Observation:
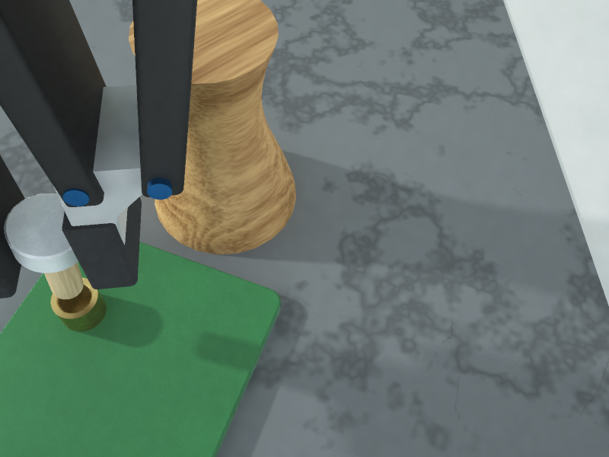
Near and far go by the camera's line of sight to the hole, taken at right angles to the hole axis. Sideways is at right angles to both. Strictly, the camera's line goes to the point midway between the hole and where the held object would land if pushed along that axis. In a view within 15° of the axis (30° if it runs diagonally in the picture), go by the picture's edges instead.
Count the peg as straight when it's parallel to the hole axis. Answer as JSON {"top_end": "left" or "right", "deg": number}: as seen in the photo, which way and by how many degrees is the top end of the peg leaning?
{"top_end": "right", "deg": 6}
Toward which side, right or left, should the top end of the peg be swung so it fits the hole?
left
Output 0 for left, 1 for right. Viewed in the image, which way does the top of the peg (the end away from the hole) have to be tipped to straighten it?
0
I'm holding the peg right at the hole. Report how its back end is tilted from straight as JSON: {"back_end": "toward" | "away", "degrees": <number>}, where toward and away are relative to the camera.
{"back_end": "toward", "degrees": 8}
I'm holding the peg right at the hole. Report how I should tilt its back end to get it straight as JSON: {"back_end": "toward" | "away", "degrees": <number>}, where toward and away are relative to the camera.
{"back_end": "away", "degrees": 8}
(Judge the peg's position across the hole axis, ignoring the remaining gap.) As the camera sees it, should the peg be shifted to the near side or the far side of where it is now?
the far side
